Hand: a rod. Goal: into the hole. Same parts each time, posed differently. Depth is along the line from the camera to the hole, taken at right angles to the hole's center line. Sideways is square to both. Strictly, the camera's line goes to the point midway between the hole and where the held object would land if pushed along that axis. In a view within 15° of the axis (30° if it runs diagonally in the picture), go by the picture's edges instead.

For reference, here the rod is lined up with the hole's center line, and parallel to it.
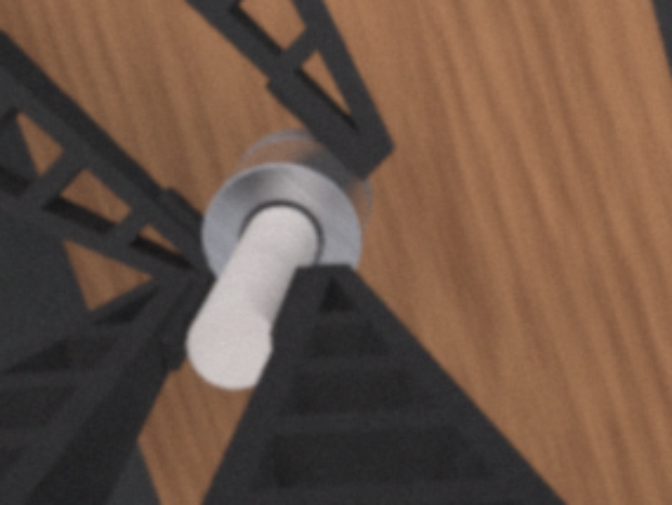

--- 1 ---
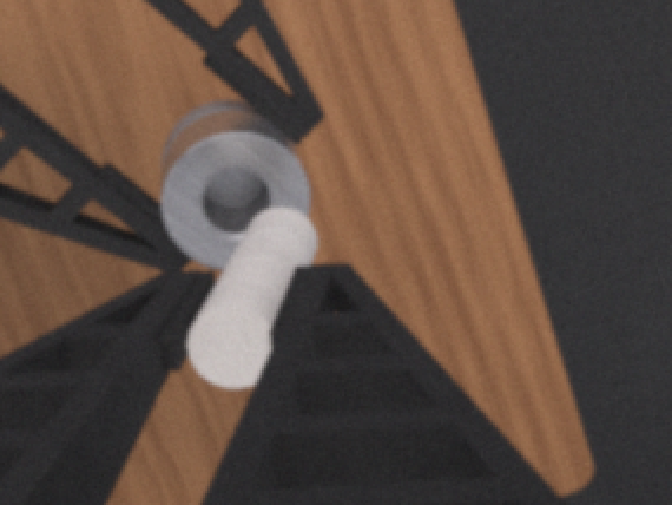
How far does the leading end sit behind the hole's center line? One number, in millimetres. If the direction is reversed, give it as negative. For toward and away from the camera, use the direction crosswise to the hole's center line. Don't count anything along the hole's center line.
1.5
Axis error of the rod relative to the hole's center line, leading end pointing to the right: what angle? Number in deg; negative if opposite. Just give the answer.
14
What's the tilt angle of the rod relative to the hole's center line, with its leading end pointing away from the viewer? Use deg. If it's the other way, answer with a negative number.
4
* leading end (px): (281, 241)
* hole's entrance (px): (237, 203)
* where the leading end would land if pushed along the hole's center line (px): (271, 204)

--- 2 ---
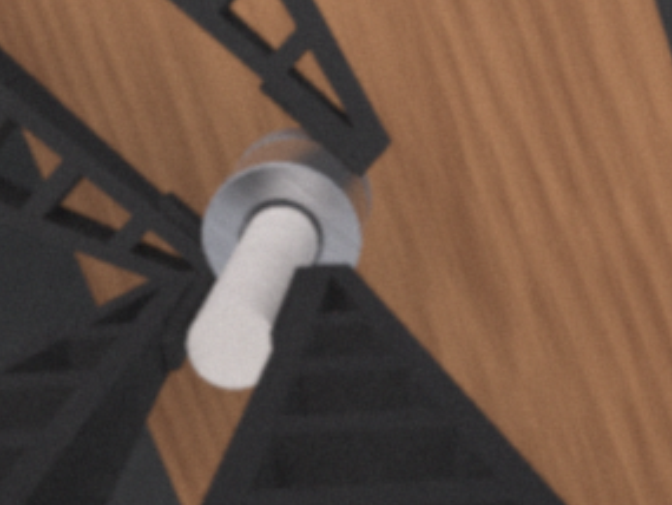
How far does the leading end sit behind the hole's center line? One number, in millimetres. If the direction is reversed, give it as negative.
-0.1
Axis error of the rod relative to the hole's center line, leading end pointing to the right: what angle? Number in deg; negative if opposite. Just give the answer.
0
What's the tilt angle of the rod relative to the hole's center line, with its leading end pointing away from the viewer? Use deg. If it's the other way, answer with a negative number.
0
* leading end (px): (281, 241)
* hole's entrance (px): (281, 239)
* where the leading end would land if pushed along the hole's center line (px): (282, 239)

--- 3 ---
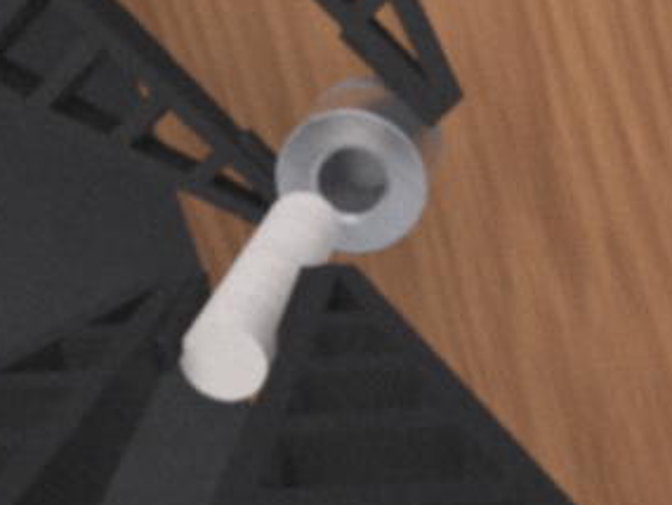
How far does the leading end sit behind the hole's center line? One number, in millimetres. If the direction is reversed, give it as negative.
5.2
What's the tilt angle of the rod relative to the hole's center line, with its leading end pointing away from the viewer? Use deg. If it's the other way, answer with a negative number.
-5
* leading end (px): (304, 224)
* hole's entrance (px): (350, 184)
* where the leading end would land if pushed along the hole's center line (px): (319, 201)

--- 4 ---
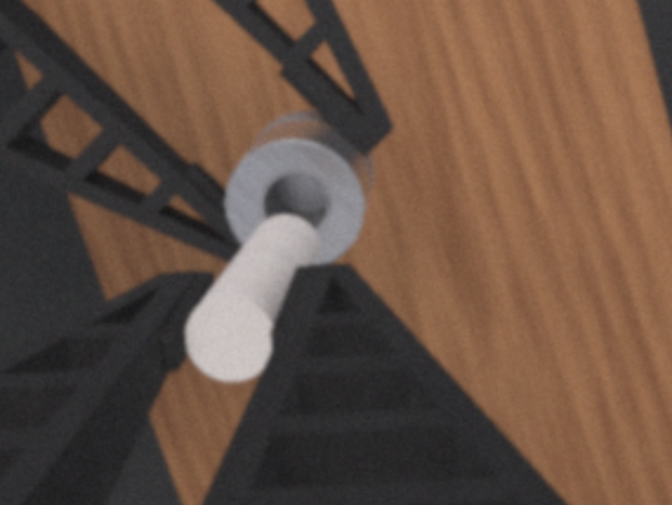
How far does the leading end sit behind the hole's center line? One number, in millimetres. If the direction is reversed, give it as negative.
-2.4
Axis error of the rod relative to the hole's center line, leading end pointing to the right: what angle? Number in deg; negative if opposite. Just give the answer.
3
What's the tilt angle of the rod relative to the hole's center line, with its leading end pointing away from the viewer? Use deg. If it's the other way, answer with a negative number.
3
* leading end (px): (286, 249)
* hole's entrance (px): (294, 207)
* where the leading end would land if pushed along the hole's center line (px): (308, 198)

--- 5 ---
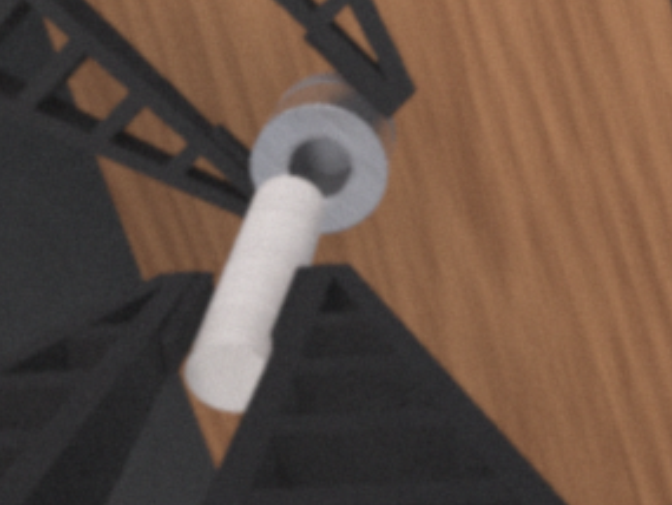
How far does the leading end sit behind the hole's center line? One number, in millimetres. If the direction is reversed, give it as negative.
-4.3
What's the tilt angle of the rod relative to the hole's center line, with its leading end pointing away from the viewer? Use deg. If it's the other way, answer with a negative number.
-12
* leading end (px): (289, 206)
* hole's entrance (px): (318, 170)
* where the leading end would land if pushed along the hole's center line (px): (317, 144)

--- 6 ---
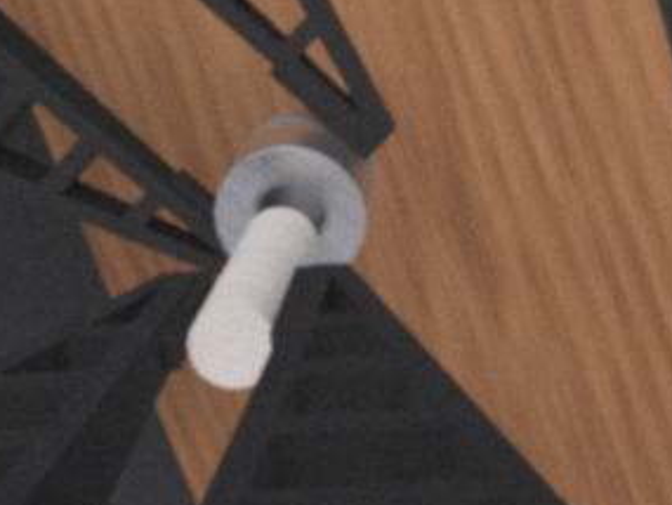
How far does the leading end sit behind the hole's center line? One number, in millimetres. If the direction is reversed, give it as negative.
-0.1
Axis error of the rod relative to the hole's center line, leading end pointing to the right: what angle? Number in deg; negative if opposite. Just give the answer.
1
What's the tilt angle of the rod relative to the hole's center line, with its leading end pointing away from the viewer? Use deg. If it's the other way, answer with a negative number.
2
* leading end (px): (281, 241)
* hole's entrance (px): (289, 219)
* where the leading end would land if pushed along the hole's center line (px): (290, 218)
